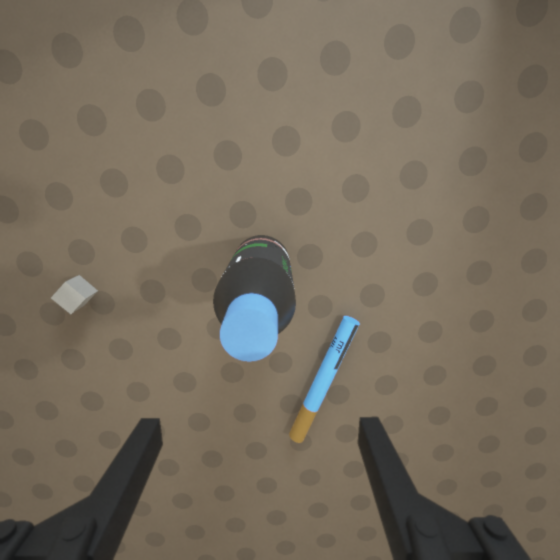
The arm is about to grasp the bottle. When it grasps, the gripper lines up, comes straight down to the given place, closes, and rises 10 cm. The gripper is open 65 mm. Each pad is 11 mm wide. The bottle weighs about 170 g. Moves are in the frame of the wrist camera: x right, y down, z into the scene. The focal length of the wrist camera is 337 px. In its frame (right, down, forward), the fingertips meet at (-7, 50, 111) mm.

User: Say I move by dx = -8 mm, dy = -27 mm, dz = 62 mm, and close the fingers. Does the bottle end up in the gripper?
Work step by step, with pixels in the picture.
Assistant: Open fingertips: (188, 323) and (314, 323)
Their height above the table: 137 mm
Way in: clear.
The fingers overlap it by 11 mm from their tips.
Width at the pads: 27 mm
Once gripped, the pads press on it head-on.
Weight: about 170 g
Center of mass: (258, 283), 2 mm horizontally from the middle of where it's gripped
The pads can hold that.
Answer: Yes

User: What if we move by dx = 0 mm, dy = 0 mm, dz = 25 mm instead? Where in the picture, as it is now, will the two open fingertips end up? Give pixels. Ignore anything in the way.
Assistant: (183, 404) and (344, 403)

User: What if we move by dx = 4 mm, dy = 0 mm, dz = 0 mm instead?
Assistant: (173, 431) and (370, 430)

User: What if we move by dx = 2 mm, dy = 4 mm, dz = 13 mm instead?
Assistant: (179, 427) and (355, 426)

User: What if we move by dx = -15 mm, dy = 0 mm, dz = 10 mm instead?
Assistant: (129, 419) and (310, 418)
